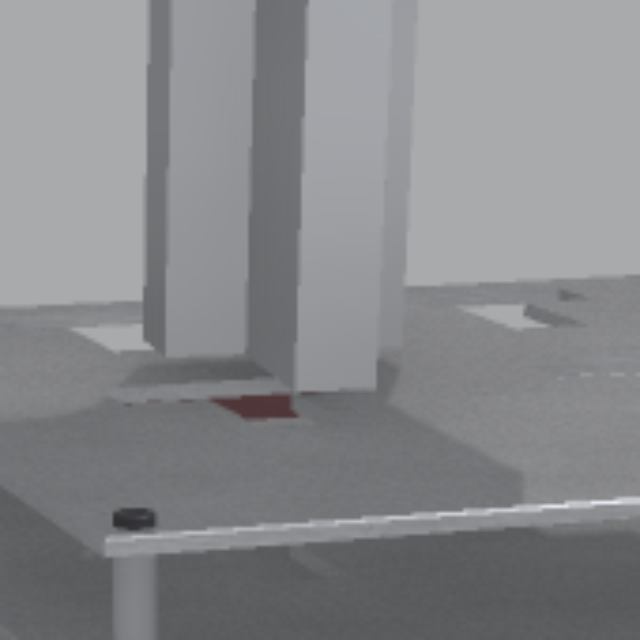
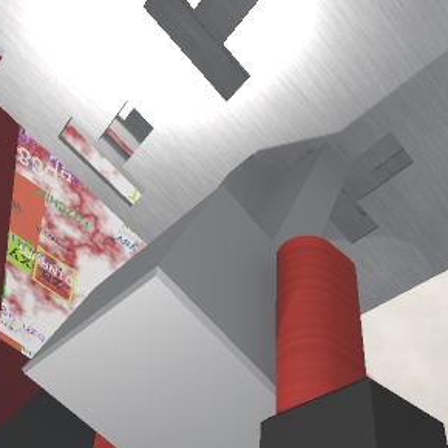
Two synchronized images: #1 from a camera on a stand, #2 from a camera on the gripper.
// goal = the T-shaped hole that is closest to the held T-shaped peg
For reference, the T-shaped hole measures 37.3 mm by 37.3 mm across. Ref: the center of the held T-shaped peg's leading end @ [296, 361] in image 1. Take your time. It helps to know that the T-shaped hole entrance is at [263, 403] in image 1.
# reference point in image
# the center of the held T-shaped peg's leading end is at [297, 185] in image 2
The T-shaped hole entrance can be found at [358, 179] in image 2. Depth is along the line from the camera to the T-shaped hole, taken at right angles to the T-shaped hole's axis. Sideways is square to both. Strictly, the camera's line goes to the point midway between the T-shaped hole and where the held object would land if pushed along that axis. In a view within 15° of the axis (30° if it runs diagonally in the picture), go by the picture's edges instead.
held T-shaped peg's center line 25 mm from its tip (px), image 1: [302, 189]
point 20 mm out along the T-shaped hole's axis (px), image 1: [264, 259]
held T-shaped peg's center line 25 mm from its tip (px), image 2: [279, 218]
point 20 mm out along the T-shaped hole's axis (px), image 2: [345, 207]
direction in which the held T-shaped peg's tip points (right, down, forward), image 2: [0.27, -0.65, 0.71]
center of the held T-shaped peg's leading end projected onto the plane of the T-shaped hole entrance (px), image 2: [299, 182]
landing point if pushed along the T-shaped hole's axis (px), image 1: [296, 377]

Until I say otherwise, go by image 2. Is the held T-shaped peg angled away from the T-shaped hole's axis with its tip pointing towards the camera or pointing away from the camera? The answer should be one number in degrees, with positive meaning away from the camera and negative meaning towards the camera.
3

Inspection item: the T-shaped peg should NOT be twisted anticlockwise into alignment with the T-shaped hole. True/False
False

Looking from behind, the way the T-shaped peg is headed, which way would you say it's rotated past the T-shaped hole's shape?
Clockwise.

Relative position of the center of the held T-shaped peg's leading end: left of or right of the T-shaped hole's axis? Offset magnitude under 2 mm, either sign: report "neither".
left

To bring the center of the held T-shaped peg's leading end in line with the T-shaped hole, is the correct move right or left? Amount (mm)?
17.7 mm right

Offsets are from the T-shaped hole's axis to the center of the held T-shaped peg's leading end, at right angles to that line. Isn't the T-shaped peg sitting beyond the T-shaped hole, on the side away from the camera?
Yes

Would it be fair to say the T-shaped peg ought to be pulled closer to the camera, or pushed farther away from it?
pulled
